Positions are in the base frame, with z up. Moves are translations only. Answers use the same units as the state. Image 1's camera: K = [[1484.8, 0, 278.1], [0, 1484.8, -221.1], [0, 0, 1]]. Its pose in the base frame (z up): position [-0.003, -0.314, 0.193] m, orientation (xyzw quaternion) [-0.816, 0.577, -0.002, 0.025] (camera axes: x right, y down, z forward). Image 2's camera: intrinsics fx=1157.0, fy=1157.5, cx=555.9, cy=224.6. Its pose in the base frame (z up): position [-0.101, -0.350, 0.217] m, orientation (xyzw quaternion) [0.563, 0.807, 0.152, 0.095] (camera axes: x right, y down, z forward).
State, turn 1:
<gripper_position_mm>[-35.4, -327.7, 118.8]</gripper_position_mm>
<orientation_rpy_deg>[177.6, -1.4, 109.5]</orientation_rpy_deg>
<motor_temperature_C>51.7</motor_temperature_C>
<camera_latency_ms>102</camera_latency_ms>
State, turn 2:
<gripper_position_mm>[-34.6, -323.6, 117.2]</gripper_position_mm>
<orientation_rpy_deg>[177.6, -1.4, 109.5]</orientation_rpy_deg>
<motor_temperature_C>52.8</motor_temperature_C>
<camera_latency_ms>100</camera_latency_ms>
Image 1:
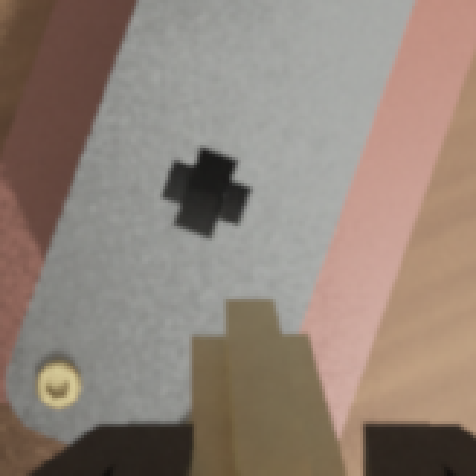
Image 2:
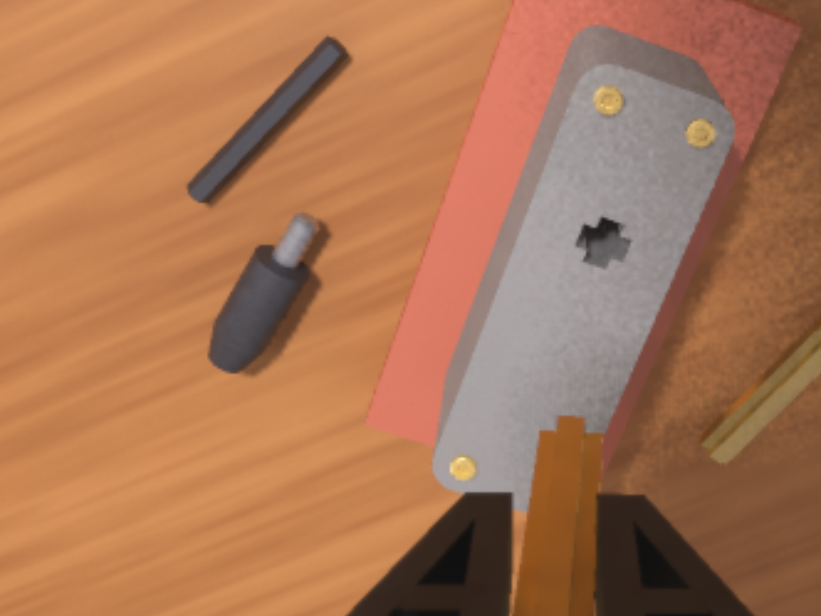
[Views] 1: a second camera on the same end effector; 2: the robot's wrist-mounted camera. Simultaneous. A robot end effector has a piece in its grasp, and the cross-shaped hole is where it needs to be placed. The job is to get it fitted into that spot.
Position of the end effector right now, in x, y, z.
[-34.6, -323.6, 117.2]
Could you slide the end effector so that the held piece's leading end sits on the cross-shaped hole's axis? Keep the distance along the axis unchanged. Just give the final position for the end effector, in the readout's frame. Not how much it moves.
[-39.7, -318.1, 117.2]
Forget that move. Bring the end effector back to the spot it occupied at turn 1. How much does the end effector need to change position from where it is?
[-0.8, -4.1, 1.6]
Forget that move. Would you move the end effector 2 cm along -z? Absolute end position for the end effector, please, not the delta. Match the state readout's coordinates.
[-34.6, -323.6, 97.2]
